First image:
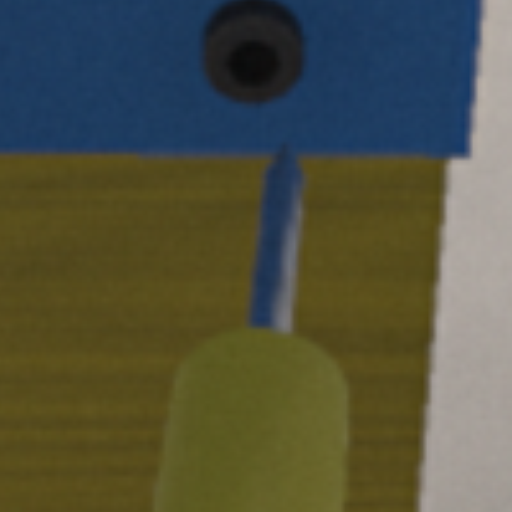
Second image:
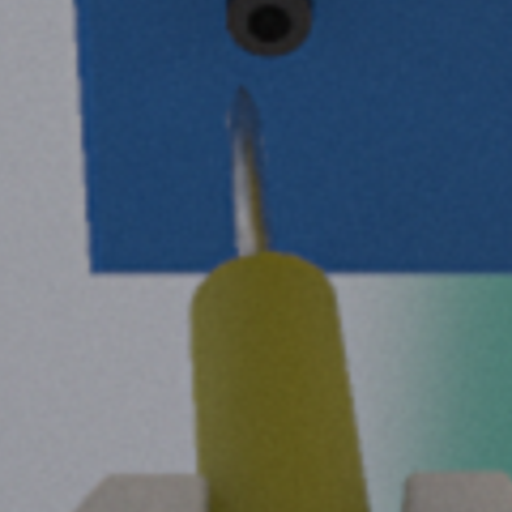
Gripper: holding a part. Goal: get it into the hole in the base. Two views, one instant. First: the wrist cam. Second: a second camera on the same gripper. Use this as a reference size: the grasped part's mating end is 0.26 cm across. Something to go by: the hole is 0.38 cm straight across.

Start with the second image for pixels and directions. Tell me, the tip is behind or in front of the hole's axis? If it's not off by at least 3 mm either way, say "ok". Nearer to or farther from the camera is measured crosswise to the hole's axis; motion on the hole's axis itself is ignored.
ok
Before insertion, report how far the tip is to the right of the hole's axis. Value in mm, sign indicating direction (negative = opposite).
-2
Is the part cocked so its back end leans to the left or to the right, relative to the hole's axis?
Right
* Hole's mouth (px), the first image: [253, 63]
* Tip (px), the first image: [287, 145]
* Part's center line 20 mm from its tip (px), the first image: [267, 332]
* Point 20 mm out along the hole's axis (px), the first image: [259, 230]
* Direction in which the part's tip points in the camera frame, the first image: [0.03, -0.48, 0.88]
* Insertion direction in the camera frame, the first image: [-0.06, -0.48, 0.87]
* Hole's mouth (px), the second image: [269, 23]
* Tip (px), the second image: [240, 86]
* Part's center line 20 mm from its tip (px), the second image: [257, 252]
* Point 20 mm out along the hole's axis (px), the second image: [264, 169]
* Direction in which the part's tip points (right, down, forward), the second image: [-0.15, -0.52, 0.84]
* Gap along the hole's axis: 10 mm
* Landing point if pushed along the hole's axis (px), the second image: [244, 19]
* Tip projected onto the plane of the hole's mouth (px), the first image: [282, 68]
